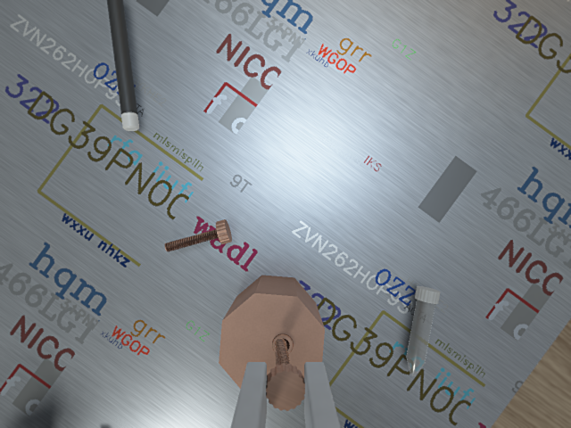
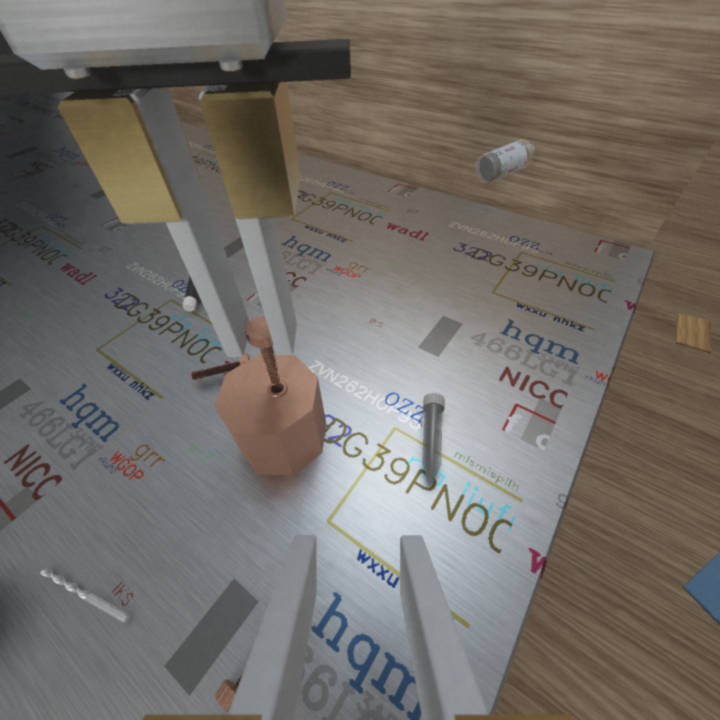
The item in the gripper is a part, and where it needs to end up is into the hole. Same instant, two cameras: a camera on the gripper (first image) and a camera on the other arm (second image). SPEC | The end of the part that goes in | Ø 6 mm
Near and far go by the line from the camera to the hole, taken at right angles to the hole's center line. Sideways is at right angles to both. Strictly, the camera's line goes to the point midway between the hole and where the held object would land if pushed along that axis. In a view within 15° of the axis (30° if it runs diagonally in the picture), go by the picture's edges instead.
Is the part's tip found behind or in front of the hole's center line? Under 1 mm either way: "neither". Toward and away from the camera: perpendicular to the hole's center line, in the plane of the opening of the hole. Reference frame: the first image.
In front
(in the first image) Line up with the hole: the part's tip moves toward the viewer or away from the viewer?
Away
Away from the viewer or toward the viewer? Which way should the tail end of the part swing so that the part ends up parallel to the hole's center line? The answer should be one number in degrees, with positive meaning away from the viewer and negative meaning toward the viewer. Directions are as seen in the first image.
-1
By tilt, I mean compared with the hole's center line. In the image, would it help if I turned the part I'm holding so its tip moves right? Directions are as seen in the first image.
Yes
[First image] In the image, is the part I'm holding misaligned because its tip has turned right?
No
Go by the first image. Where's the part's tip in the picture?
(280, 344)
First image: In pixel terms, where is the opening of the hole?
(282, 345)
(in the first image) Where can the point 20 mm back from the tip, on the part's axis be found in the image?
(282, 364)
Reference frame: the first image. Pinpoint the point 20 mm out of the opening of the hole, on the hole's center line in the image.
(282, 364)
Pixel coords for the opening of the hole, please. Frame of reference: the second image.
(277, 388)
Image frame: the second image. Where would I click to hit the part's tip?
(274, 380)
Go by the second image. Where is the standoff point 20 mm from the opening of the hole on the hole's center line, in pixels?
(268, 363)
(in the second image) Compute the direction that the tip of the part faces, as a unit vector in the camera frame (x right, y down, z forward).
[-0.03, 0.63, 0.78]
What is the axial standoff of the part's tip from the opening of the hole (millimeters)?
4
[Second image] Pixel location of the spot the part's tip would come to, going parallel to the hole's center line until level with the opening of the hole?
(275, 384)
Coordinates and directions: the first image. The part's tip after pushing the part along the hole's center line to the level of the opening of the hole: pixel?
(280, 341)
